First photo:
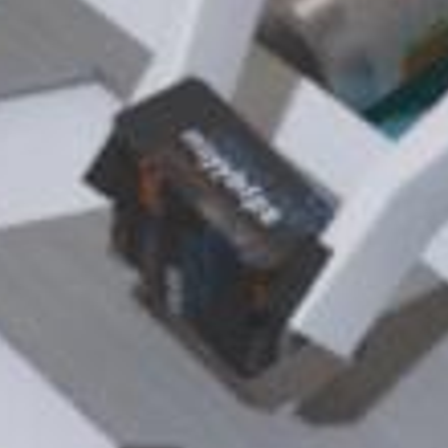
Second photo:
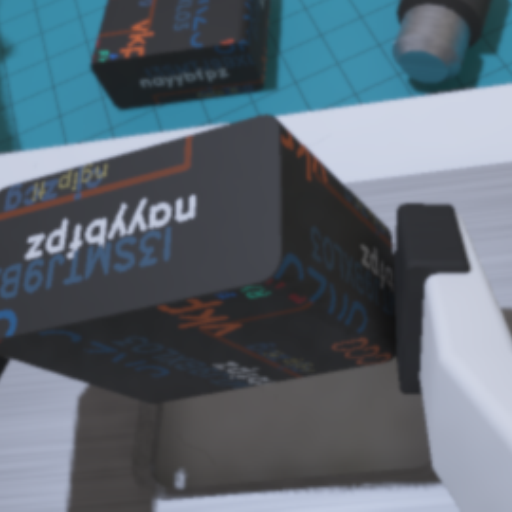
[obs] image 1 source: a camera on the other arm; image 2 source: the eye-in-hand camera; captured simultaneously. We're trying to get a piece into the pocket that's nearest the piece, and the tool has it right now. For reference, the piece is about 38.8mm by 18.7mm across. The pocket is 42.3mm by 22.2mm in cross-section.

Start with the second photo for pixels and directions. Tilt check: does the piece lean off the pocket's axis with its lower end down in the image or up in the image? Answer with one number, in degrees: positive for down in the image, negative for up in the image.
-8
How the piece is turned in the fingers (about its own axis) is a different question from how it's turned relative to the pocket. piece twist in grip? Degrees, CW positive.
-4°
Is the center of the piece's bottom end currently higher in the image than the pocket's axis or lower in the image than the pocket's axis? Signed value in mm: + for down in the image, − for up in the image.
-6
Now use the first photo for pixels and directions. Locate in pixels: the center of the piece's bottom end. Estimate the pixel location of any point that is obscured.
(214, 286)
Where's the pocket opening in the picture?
(249, 317)
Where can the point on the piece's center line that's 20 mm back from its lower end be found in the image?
(221, 220)
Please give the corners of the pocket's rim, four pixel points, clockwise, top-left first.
(136, 290), (224, 228), (366, 345), (277, 414)
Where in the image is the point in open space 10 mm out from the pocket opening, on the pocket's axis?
(241, 284)
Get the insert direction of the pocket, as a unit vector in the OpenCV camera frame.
[0.00, 0.54, 0.84]
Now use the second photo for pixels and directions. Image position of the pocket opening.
(290, 392)
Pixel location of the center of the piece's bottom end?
(265, 313)
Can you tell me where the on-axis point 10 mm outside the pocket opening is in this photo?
(272, 365)
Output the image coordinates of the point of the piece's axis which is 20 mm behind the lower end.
(186, 268)
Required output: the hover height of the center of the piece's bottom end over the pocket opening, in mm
14
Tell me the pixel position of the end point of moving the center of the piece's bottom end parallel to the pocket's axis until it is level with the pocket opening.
(290, 354)
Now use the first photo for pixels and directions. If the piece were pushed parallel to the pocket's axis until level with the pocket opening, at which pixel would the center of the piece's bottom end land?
(227, 334)
